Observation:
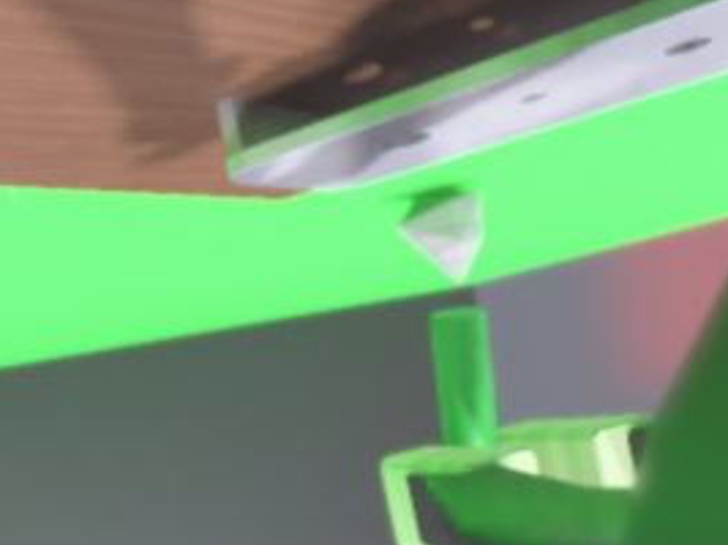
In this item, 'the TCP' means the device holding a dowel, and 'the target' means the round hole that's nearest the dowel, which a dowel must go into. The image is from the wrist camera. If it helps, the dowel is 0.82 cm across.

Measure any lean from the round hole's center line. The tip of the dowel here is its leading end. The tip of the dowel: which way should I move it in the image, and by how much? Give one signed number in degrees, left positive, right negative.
4°

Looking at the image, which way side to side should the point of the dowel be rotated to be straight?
Left

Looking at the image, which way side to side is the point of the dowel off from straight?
Right

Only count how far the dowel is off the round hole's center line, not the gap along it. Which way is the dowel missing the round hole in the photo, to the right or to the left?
It's missing it to the right.

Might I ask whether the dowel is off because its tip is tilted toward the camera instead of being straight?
Yes

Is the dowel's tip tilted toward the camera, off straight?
Yes.

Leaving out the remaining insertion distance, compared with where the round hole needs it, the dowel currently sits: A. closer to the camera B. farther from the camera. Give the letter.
A

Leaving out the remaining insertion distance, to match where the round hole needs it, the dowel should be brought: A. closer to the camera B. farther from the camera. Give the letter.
B
